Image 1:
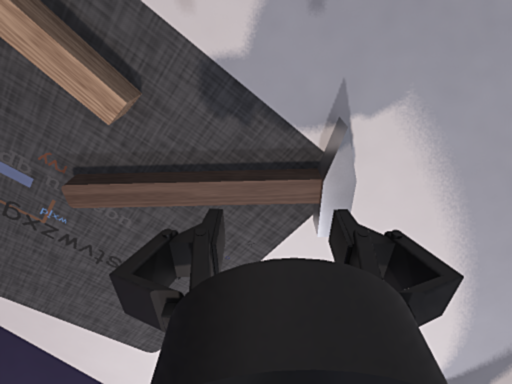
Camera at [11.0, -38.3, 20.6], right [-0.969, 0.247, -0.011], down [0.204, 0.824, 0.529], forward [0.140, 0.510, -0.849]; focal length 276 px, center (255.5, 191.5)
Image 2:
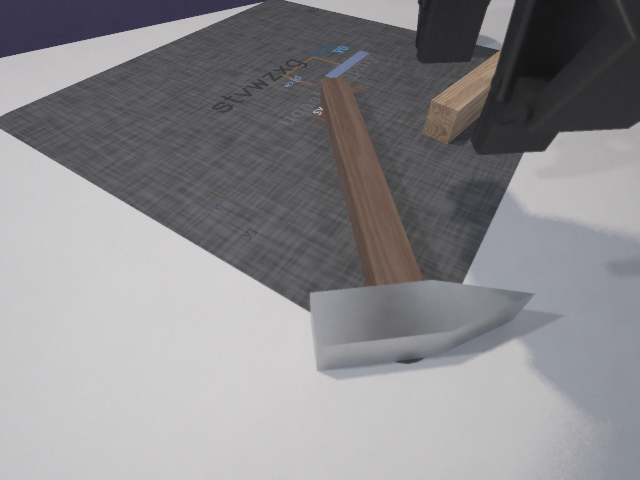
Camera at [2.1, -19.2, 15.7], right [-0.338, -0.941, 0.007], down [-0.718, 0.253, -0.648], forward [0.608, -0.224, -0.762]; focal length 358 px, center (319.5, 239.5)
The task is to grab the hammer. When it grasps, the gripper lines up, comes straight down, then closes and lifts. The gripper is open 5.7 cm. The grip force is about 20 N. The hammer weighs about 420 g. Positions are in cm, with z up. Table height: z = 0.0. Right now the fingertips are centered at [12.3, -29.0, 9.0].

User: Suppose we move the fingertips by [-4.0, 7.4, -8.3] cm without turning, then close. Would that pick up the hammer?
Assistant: Yes
